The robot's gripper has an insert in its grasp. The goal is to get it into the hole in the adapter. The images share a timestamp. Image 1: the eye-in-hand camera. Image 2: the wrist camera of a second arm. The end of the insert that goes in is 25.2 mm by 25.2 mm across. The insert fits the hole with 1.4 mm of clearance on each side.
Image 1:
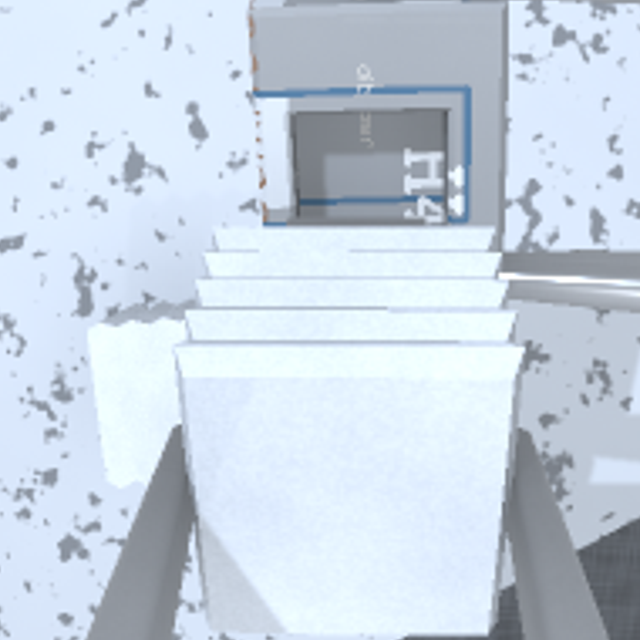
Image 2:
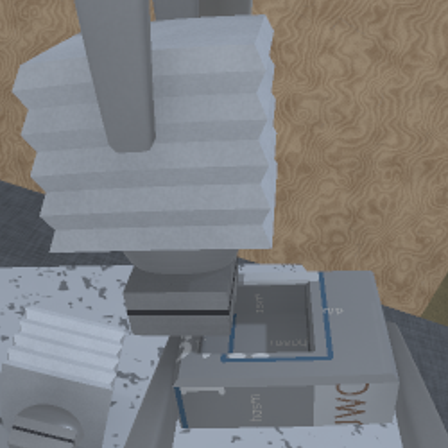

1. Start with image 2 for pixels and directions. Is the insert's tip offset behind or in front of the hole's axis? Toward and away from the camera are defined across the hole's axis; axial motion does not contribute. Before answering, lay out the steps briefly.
Image 2: leading end at [188, 306], hole at [254, 314]
Image 1: leading end at [356, 275], hole at [371, 187]
Let g be the gap along the axis, d the offset away from image 2's camera, and s the offset to the right in image 2
s ≈ -17.1 mm
In image 2 it looks 3.0 mm out along the axis: 0.78 g + 0.62 d + 0.05 s = 3.0
In image 1 it looks -3.2 mm across the axis (right is positive): -0.99 d - 0.14 s = -3.2
Solving: g = 0.5 mm, d = 5.7 mm
Final answer: behind
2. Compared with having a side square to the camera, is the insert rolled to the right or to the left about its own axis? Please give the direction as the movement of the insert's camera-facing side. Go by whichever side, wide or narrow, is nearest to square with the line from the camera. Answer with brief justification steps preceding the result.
Across its leading end, its midline runs from [145, 306] to [233, 306]
Square to the camera, that would run from [144, 313] to [232, 300]
So it's rolled about 14° to the left
Final answer: left
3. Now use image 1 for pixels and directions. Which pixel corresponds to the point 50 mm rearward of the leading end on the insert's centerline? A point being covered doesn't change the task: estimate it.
[352, 427]
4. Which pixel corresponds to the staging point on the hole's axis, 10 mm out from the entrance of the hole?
[372, 209]
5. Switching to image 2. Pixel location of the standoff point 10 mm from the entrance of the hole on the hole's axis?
[252, 282]
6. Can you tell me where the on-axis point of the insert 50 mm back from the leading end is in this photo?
[165, 126]
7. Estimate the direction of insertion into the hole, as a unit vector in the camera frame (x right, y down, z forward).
[0.02, 0.81, 0.59]
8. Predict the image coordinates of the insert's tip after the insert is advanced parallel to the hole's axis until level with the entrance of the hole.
[188, 307]
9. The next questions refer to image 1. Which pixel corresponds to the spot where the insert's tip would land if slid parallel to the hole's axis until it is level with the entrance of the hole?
[356, 275]
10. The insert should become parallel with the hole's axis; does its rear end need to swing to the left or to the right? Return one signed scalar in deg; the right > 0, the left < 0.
1
